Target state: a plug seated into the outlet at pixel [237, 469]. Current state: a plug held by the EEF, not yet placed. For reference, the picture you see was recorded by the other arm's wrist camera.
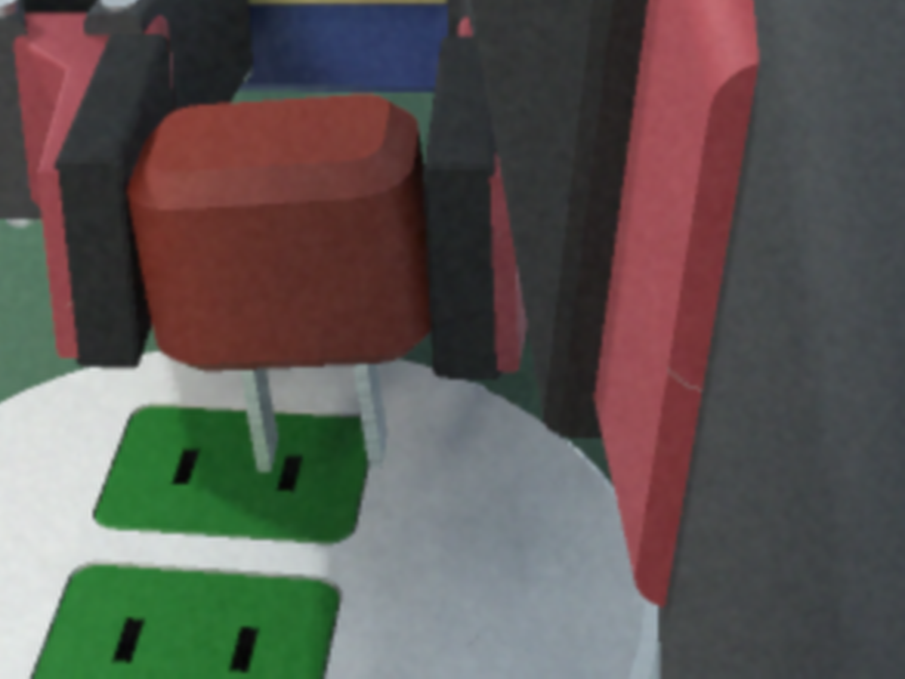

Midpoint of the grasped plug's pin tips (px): (323, 454)
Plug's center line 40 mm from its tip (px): (271, 140)
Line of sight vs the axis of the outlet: 54°
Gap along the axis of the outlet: 10 mm

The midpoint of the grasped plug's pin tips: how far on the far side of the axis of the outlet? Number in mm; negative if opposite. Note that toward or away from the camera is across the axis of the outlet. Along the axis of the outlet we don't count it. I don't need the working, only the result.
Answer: -12

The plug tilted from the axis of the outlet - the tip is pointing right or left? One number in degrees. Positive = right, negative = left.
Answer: 5

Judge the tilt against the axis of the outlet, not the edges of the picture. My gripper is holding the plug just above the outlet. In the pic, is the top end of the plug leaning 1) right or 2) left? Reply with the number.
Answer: 2

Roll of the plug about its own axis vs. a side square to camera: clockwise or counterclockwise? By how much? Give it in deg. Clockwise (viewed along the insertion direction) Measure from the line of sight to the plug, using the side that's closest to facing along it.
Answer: Clockwise, 12°
